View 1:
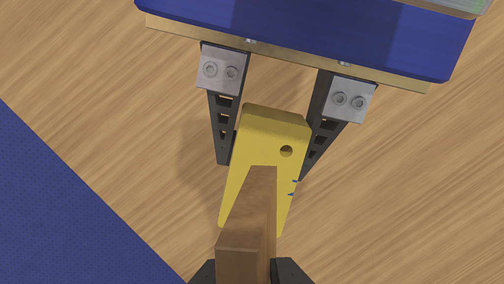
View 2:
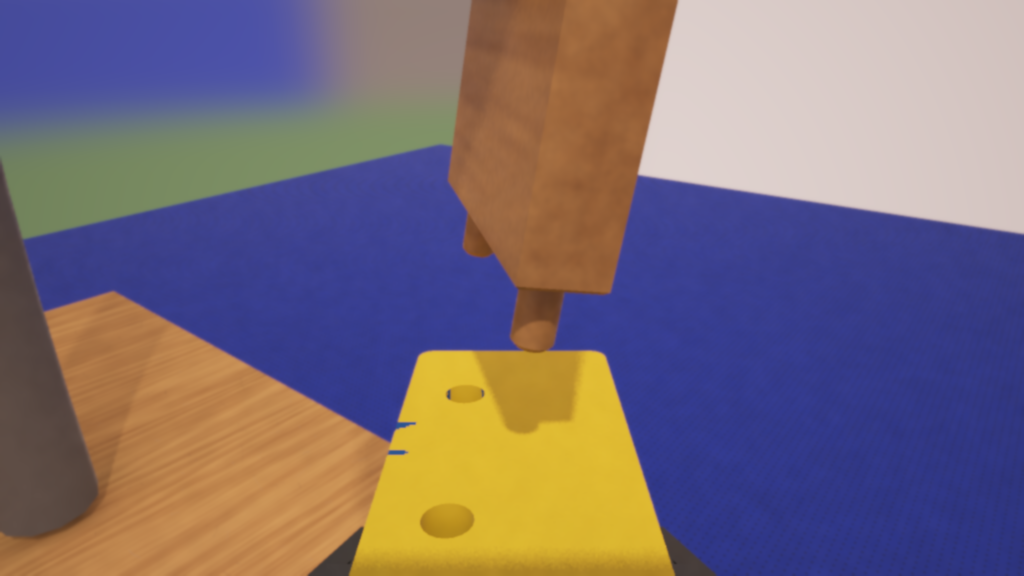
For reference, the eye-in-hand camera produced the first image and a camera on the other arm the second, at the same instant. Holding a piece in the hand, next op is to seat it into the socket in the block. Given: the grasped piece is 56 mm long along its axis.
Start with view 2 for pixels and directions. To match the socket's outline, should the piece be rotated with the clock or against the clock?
with
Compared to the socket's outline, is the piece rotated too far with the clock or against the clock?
against
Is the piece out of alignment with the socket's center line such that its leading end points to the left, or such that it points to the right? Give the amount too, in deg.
9° left
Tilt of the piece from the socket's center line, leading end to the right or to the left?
Left
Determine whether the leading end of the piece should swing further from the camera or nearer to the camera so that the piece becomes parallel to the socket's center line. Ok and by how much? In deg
3° nearer
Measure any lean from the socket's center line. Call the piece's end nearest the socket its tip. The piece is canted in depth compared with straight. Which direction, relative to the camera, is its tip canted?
Away from the camera
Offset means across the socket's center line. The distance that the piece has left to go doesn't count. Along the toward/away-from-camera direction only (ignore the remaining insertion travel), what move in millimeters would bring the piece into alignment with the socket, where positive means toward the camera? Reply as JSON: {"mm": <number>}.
{"mm": 3}
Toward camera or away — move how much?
3 mm toward the camera.
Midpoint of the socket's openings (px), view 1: (278, 180)
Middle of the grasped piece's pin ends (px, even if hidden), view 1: (266, 206)
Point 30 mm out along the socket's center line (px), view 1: (285, 220)
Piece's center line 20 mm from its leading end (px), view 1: (259, 235)
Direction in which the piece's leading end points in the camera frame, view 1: [0.14, -0.25, 0.96]
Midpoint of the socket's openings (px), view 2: (457, 446)
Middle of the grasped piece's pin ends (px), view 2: (500, 292)
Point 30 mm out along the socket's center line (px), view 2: (450, 191)
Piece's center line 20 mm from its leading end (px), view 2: (531, 111)
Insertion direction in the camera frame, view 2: [0.00, 0.95, 0.32]
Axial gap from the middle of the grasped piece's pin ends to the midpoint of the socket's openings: 18 mm
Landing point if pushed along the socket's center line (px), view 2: (501, 432)
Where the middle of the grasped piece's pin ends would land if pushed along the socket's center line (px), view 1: (264, 184)
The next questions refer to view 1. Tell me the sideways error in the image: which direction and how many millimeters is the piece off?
Left, 6 mm
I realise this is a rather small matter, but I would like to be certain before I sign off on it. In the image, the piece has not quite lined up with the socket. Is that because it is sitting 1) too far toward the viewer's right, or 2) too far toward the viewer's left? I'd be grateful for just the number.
2
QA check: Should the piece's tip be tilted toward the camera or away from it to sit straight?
The tip should be tilted 5° toward the camera.
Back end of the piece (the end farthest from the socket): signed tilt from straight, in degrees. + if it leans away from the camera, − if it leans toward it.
-5°
